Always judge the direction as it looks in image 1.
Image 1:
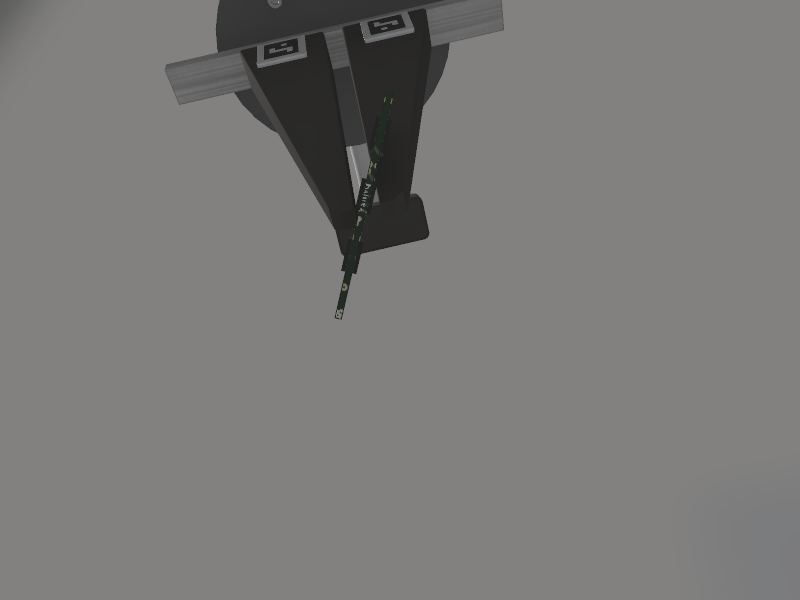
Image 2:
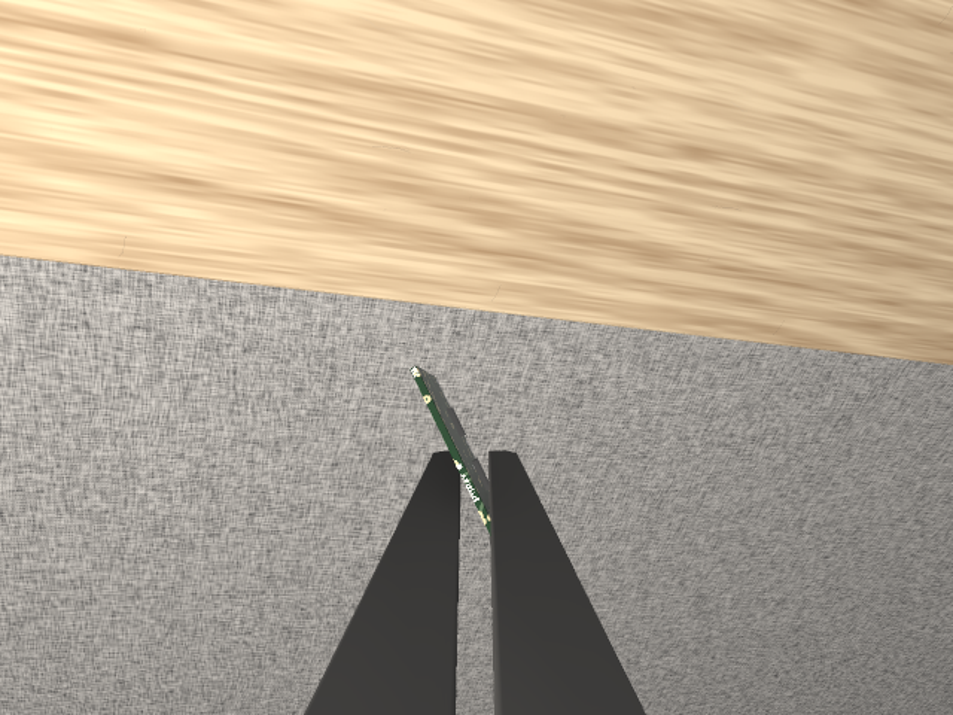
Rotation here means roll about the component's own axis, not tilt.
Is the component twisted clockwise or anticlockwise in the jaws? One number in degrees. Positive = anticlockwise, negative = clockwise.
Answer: -26
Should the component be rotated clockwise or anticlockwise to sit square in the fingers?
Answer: anticlockwise
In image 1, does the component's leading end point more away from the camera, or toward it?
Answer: toward
